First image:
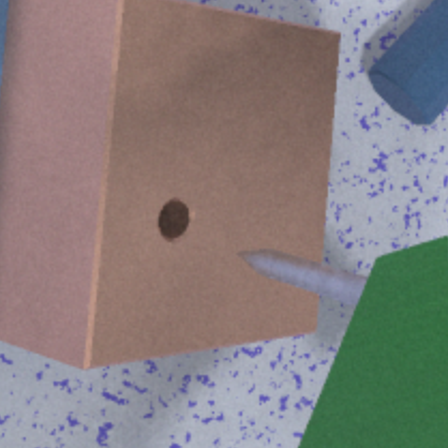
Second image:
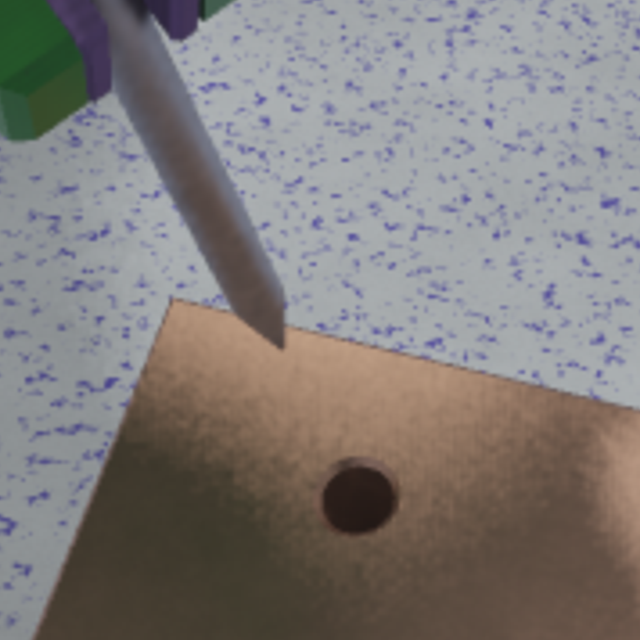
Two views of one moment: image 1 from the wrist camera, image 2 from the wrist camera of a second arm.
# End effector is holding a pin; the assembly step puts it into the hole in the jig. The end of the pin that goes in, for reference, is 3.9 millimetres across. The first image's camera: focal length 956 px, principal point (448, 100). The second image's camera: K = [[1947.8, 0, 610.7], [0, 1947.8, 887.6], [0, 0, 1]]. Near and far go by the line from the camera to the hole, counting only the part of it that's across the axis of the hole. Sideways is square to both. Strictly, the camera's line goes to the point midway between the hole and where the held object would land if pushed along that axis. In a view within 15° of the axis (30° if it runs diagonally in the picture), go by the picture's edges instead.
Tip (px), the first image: (238, 253)
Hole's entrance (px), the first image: (176, 219)
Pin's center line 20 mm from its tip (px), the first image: (338, 284)
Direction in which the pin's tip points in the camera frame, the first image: [-0.79, -0.10, 0.61]
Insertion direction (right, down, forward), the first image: [-0.80, -0.03, 0.60]
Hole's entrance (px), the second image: (356, 496)
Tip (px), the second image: (282, 347)
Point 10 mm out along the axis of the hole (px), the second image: (330, 434)
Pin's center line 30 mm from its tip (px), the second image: (131, 51)
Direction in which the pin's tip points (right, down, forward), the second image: [0.13, 0.31, 0.94]
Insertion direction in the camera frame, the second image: [0.07, 0.27, 0.96]
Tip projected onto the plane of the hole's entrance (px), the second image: (331, 463)
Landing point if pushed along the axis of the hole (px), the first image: (163, 238)
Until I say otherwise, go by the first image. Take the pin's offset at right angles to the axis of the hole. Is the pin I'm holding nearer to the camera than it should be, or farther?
It's nearer than it should be.
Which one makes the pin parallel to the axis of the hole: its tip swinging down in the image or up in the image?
Down
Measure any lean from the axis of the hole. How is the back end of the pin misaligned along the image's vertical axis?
Tilted down
